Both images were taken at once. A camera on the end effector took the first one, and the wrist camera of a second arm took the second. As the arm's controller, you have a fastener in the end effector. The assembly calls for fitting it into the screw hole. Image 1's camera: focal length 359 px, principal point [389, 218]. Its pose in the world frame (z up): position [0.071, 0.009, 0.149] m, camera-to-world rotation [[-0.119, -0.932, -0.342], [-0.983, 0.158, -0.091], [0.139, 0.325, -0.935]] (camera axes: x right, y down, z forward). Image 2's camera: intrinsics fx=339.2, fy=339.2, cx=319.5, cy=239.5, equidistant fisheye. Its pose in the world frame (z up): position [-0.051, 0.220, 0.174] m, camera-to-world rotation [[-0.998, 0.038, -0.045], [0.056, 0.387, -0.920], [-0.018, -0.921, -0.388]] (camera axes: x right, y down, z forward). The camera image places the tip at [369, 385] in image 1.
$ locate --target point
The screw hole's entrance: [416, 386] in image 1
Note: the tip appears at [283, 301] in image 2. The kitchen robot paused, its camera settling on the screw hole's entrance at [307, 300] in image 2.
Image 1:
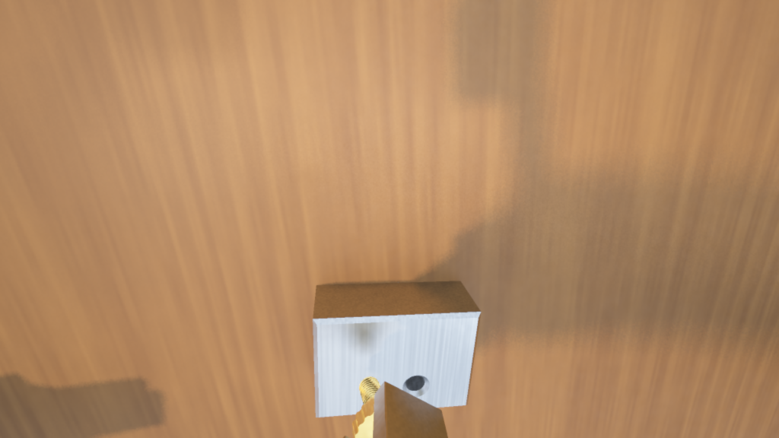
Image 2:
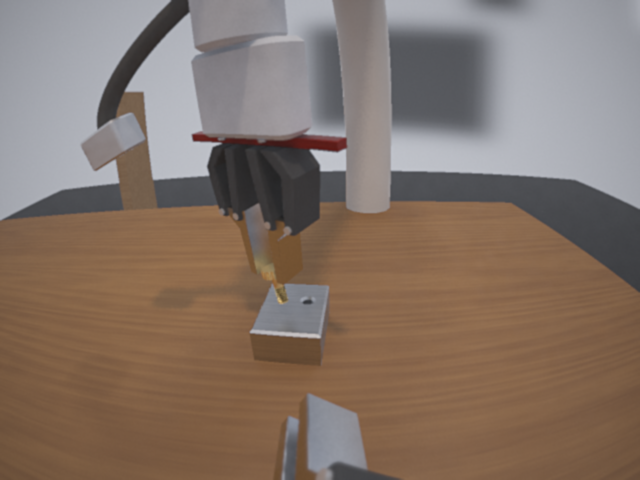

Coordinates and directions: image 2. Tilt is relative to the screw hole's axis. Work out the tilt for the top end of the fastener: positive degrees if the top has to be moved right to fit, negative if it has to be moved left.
+10°
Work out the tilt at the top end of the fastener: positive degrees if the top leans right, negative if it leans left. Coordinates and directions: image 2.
-10°
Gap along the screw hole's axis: 12.4 mm
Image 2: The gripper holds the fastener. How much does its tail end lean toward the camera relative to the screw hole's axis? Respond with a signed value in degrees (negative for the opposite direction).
-8
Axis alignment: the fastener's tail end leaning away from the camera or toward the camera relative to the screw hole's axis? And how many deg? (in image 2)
8 degrees away
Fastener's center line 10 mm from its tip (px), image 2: [279, 289]
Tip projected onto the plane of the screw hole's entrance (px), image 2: [284, 315]
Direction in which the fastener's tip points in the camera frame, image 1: [-0.24, -0.13, 0.96]
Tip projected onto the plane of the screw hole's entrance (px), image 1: [366, 362]
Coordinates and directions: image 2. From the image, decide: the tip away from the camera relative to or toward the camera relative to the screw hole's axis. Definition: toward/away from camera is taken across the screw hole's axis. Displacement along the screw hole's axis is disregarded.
Toward
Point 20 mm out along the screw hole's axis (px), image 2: [306, 278]
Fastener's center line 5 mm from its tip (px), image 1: [371, 393]
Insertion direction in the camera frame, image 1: [-0.14, -0.33, 0.94]
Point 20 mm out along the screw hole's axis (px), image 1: [427, 426]
